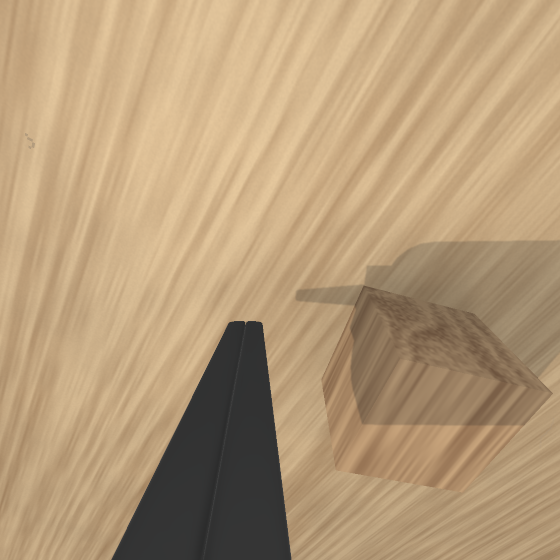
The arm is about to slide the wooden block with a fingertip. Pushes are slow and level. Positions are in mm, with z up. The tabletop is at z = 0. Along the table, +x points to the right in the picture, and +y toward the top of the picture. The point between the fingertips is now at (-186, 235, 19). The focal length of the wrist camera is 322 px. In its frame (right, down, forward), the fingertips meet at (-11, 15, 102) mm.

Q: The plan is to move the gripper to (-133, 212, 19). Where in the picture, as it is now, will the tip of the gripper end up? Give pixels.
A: (400, 381)

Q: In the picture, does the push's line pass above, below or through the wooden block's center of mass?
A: Through it

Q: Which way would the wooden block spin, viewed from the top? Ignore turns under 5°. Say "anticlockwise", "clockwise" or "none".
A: none
